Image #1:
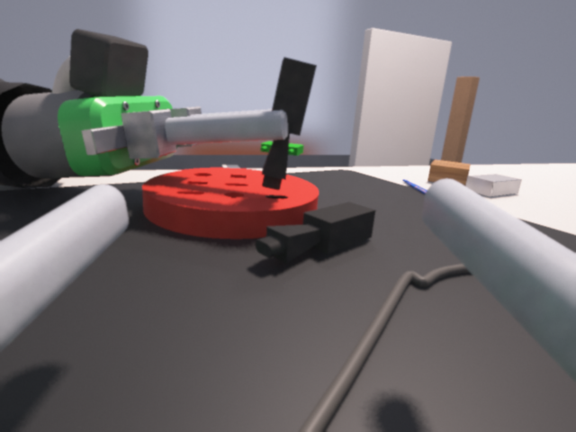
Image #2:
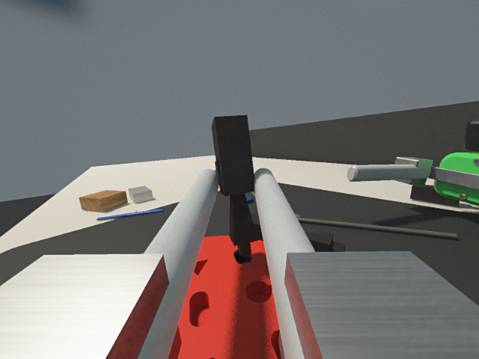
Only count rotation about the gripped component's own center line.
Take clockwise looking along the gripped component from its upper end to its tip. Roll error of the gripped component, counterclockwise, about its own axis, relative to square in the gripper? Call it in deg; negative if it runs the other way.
14
